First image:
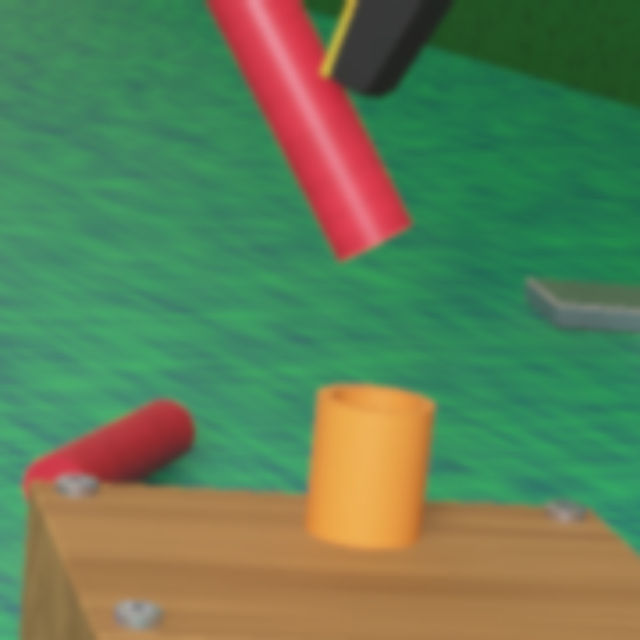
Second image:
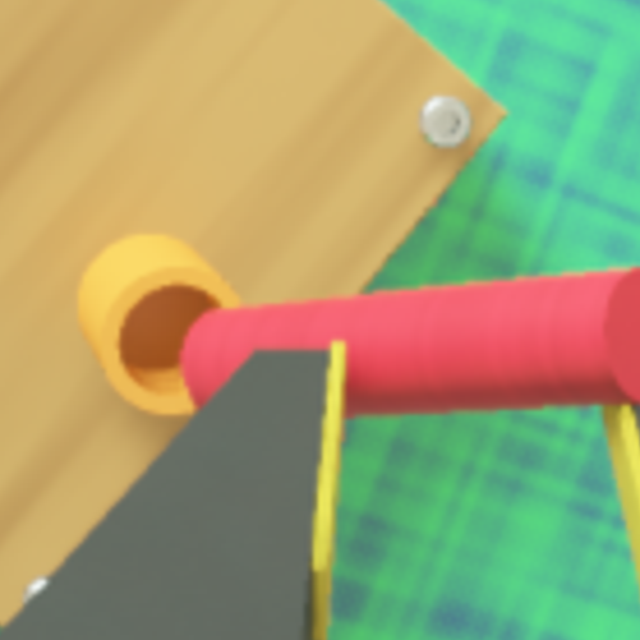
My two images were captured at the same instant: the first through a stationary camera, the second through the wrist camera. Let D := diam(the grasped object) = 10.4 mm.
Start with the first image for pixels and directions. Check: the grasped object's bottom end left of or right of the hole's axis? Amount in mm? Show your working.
Leading end at x=375, y=243, hole at x=376, y=399
Gap along the axis ≈ 19.9 mm
Pushed straight in, it lands at x=359, y=399
Its miss has a component of 17.0 px left
Scale that way ≈ 7.87 px/mm
Offset = 17.0 / 7.87 = 2.2 mm
Answer: left, 2.2 mm
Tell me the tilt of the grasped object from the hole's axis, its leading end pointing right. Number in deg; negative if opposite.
+33
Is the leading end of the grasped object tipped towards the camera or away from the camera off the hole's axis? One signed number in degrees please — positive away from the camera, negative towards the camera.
-9
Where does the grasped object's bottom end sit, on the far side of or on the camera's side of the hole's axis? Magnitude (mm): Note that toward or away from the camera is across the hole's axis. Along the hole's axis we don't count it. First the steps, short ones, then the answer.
The first image: leading end at x=375, y=243, hole at x=376, y=399
The second image: leading end at x=225, y=366, hole at x=175, y=340
Let g be the gap along the axis, d the offset away from the first image's camera, and s the offset to the right in the first image
s ≈ -2.2 mm
In the first image it looks 19.2 mm out along the axis: 0.98 g + 0.21 d = 19.2
In the second image it looks 4.6 mm out along the axis: 0.28 g + 0.96 d = 4.6
Solving: g = 19.8 mm, d = -1.0 mm
Answer: camera's side, 1.0 mm
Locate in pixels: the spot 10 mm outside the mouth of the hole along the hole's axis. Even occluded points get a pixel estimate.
x=384, y=321
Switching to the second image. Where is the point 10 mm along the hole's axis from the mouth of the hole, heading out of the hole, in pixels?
x=193, y=364
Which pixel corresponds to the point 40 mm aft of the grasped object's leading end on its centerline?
x=564, y=341
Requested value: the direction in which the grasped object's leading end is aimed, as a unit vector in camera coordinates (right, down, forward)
[-0.74, 0.14, 0.66]
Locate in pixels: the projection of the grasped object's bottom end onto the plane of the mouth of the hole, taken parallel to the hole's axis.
x=186, y=318
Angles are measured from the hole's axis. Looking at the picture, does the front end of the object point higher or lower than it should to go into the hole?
lower
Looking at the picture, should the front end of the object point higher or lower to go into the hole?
higher
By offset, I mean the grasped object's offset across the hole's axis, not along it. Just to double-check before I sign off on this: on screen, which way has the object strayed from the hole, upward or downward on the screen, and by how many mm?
Upward, 2.1 mm
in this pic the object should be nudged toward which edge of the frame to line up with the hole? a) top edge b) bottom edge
b
